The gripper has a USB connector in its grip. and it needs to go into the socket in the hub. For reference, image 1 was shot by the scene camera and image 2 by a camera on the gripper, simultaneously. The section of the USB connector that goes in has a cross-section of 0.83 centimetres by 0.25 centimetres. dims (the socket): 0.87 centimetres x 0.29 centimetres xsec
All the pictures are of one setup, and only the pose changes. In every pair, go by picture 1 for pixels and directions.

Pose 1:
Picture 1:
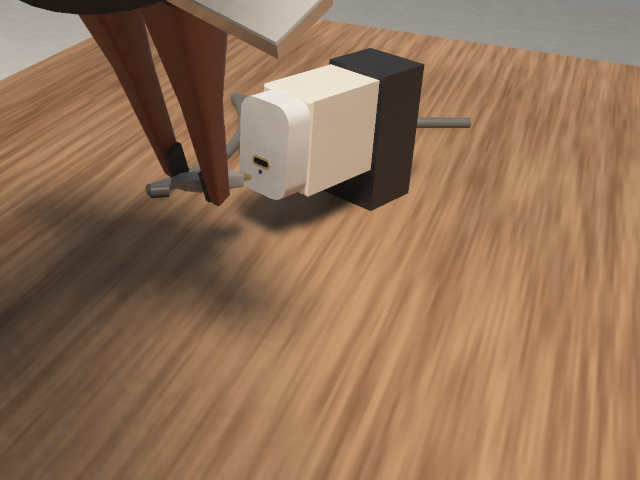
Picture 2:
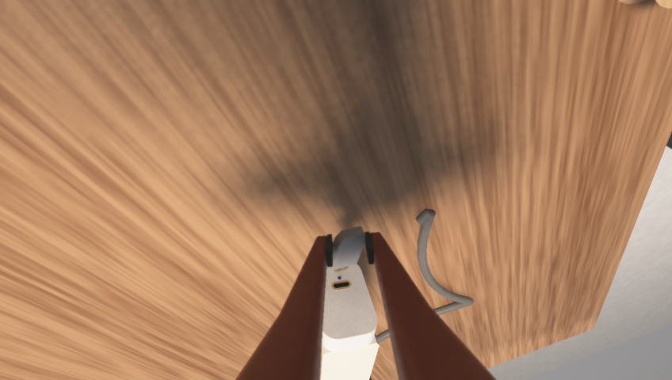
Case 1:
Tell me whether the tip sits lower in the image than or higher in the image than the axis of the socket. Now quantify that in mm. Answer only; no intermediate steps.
lower, 3 mm

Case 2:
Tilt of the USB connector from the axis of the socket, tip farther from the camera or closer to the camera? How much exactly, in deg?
farther, 4°

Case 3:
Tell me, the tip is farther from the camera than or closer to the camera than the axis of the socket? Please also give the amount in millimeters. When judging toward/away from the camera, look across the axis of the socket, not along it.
farther, 2 mm

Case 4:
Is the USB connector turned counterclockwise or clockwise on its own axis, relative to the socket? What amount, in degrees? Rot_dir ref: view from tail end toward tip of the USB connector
counterclockwise, 8°

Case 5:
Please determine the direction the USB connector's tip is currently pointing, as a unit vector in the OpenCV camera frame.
[0.67, -0.15, 0.73]

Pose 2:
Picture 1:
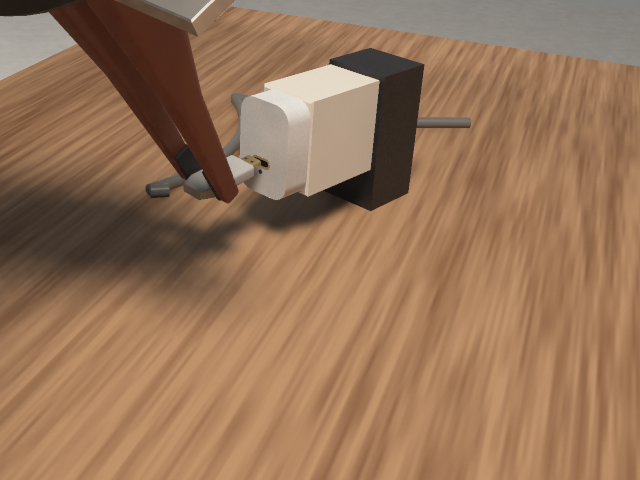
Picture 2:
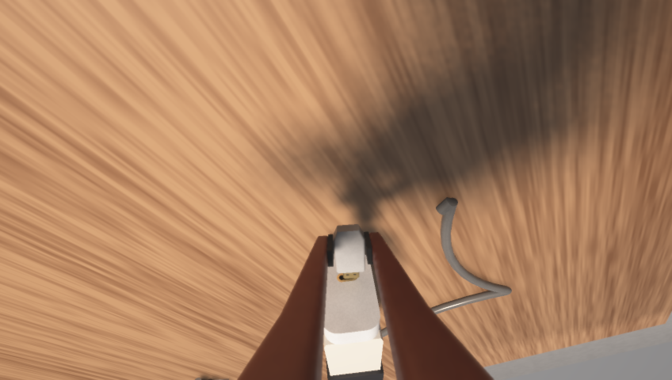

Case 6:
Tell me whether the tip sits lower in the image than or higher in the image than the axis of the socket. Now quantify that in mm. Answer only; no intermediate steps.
higher, 2 mm

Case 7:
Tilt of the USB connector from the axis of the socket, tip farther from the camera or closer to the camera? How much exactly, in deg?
closer, 3°

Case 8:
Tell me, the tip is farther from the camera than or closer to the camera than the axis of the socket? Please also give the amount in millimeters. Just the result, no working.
farther, 1 mm

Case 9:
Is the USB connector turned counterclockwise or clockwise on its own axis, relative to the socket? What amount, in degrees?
clockwise, 4°

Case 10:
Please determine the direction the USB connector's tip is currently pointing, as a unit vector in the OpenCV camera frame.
[0.66, -0.41, 0.63]

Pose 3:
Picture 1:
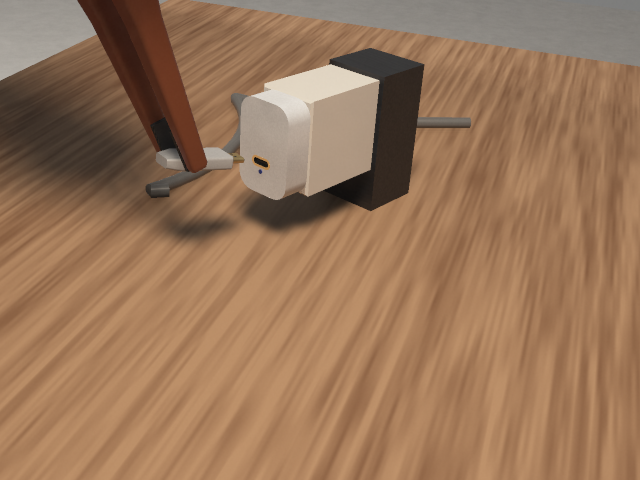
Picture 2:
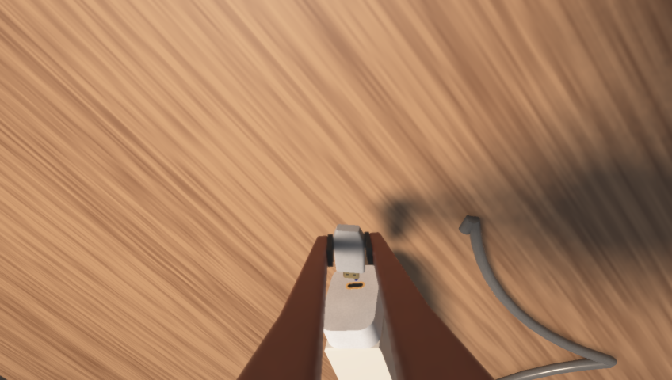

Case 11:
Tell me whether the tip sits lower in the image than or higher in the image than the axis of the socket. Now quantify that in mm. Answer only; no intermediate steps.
higher, 5 mm

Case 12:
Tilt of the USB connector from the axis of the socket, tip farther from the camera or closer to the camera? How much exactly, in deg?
closer, 8°

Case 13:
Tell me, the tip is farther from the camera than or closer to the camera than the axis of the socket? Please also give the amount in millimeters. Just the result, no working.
closer, 1 mm

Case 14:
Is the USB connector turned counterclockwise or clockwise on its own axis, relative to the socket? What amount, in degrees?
counterclockwise, 2°

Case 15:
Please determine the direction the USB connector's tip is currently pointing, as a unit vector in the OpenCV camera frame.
[0.81, -0.08, 0.58]

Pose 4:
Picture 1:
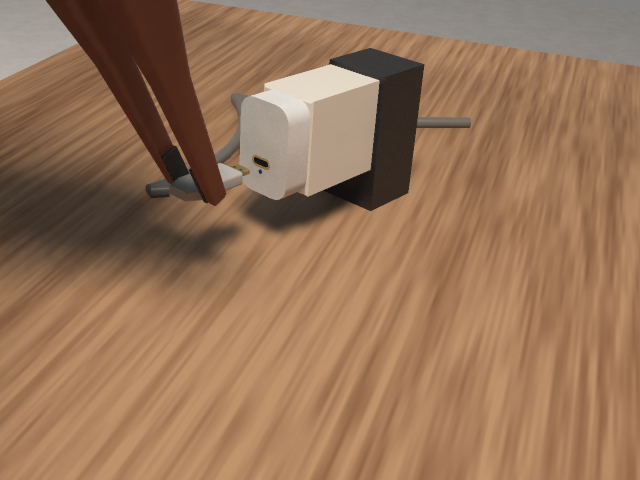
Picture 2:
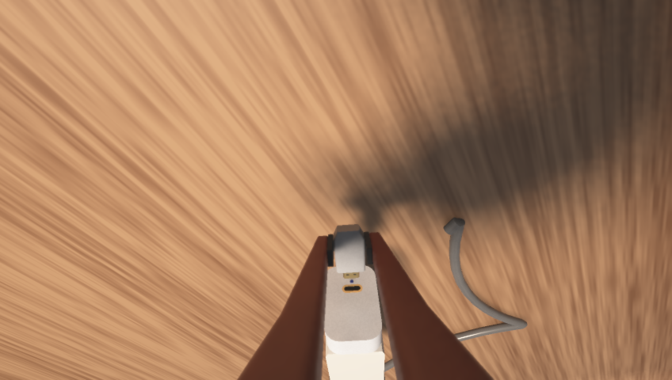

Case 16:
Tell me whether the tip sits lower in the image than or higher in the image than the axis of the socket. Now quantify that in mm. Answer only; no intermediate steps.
0 mm

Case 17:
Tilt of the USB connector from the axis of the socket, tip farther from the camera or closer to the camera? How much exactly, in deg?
0°

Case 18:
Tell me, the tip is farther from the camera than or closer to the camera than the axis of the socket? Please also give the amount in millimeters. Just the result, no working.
0 mm

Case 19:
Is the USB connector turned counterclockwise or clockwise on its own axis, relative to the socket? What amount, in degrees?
0°

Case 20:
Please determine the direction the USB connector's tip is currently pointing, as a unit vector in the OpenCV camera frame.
[0.66, -0.32, 0.68]
